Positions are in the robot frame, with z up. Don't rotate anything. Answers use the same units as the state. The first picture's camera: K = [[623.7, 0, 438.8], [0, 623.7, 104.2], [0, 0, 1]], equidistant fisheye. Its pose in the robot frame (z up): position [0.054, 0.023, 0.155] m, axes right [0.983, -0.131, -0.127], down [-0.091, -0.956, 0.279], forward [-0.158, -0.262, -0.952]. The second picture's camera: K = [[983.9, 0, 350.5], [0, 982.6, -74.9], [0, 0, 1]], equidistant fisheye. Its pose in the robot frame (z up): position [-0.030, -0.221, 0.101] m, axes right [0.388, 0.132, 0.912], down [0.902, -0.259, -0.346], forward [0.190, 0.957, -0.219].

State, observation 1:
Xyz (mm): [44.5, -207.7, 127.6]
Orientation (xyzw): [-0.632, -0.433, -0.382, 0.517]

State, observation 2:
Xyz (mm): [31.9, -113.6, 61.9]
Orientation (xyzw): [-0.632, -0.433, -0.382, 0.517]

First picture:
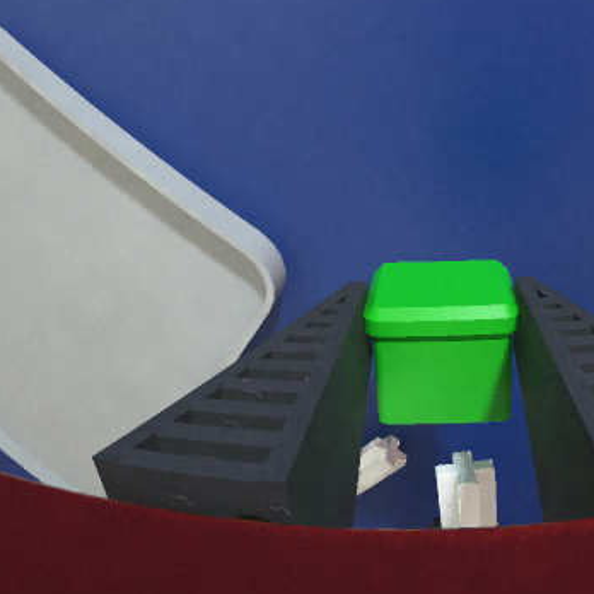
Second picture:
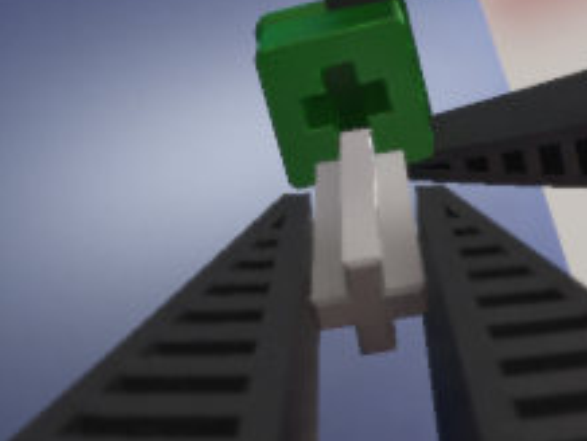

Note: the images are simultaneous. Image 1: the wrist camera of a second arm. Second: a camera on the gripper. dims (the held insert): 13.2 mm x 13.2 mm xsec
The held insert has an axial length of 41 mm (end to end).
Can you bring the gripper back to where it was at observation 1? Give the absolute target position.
[44.5, -207.7, 127.6]

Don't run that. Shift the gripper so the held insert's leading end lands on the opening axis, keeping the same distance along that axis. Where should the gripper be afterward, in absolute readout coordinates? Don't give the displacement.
[27.6, -113.4, 61.3]
